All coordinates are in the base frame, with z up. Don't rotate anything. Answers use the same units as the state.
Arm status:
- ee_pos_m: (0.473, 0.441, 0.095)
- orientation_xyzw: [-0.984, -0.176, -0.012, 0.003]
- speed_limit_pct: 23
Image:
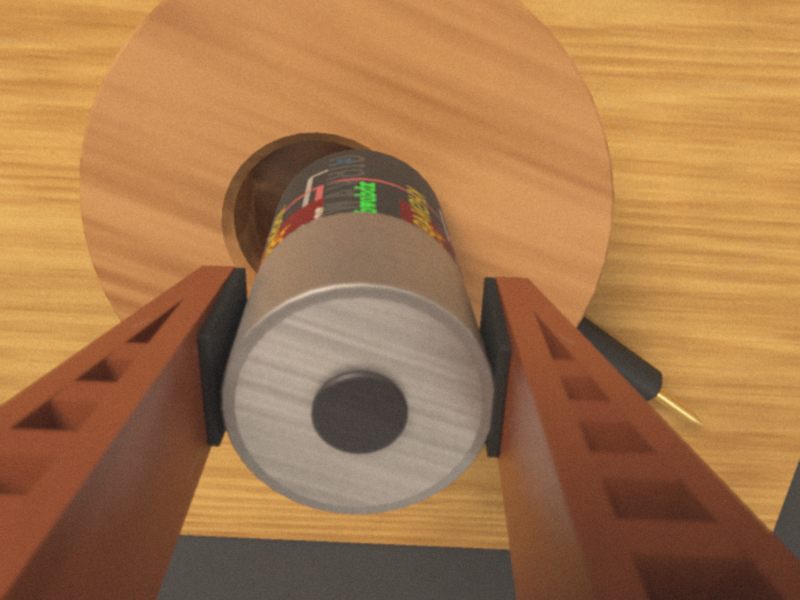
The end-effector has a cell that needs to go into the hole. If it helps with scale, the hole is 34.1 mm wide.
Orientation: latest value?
[-0.984, -0.176, -0.012, 0.003]
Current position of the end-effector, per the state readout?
(0.473, 0.441, 0.095)
